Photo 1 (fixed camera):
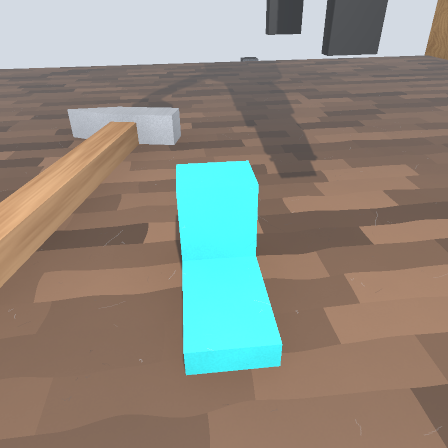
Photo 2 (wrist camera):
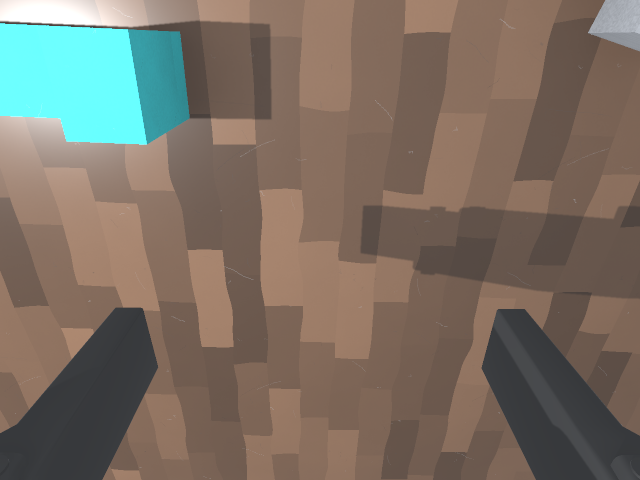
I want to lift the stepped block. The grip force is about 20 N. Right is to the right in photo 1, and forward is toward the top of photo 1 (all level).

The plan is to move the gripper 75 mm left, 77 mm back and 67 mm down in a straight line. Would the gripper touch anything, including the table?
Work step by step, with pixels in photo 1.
Path of the gripper's tip: (309, 41) to (172, 210)
Height above the table: 95 mm to 28 mm
Nothing is in the way.
Answer: No.
